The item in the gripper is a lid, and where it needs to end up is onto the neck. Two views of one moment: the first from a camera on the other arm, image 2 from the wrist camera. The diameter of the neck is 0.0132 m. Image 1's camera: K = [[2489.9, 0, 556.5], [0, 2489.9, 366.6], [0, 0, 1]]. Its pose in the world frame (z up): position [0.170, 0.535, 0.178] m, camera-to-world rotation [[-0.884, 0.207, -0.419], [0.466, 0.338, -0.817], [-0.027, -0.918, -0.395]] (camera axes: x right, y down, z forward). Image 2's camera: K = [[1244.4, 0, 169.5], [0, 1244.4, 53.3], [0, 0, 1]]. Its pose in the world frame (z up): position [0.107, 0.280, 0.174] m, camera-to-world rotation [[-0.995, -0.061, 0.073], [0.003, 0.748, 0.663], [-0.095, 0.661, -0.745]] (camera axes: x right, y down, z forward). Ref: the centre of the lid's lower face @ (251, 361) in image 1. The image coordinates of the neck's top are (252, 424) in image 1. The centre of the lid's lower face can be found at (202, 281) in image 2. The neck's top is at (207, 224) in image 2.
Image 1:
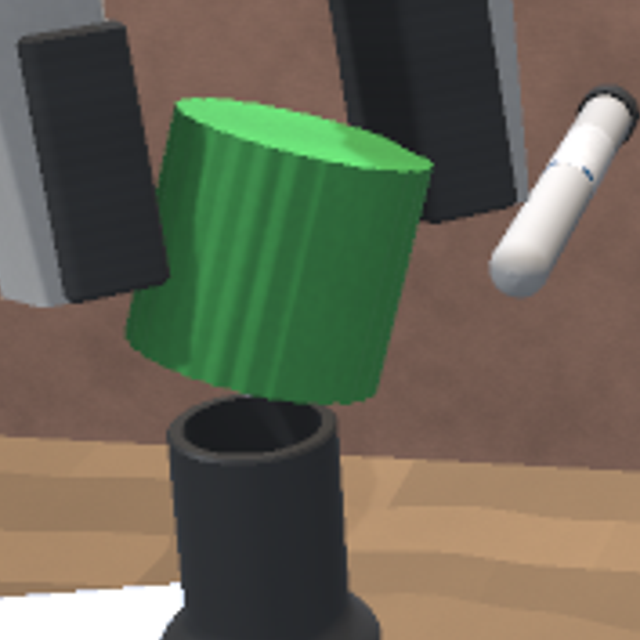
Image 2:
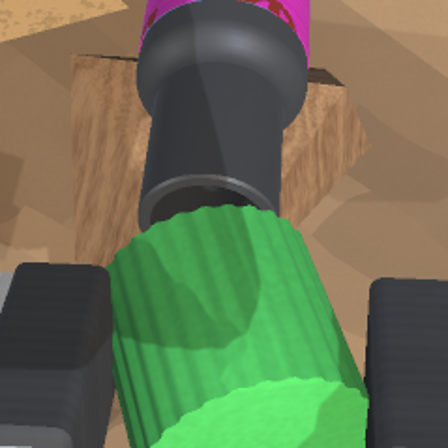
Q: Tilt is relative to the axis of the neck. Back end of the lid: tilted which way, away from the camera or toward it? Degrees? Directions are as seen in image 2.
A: Toward the camera, 2°

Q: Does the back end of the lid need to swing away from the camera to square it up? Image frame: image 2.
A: Yes

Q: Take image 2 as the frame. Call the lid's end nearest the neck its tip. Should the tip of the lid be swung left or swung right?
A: It should be swung right.

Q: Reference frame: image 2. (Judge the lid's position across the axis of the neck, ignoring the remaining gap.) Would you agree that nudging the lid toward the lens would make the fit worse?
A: No

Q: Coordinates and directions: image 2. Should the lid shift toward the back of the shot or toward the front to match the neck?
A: Toward the front

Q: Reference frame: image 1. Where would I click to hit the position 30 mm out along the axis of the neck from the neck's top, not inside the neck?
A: (220, 48)

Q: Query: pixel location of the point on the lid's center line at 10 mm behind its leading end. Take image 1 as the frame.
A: (281, 235)

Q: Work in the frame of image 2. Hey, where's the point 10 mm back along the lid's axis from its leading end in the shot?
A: (232, 372)

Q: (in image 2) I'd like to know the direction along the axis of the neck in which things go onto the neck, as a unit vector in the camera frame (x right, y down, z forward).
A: [0.10, -0.66, 0.74]

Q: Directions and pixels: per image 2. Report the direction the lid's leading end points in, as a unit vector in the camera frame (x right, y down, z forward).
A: [-0.23, -0.63, 0.74]

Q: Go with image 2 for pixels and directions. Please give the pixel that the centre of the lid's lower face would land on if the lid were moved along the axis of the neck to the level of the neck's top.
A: (207, 232)

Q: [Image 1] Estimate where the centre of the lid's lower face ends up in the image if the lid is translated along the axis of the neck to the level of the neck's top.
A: (257, 429)

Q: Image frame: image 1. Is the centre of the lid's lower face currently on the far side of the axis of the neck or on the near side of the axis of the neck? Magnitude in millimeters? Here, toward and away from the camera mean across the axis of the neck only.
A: Near side, 1.0 mm
